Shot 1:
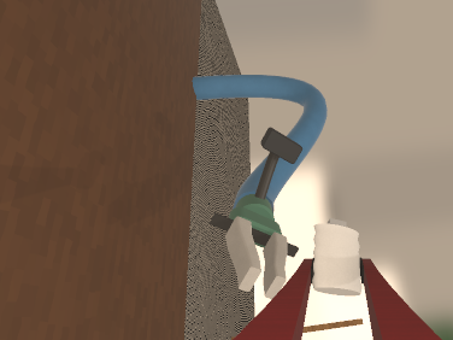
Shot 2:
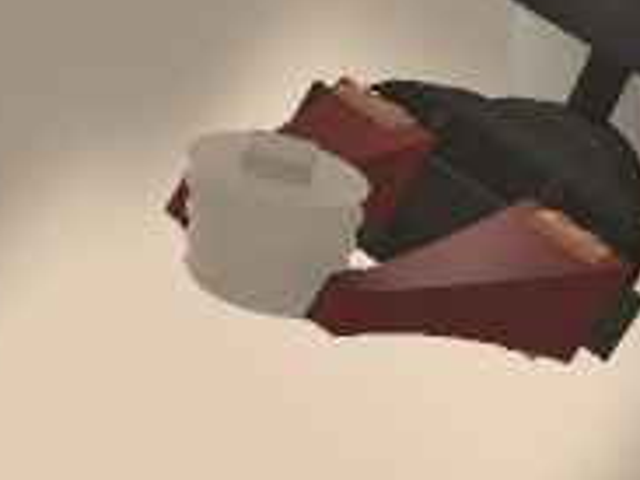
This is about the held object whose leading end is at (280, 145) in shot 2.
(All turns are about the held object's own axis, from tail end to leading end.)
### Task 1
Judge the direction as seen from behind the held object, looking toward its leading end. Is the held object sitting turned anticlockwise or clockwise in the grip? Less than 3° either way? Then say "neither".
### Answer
clockwise
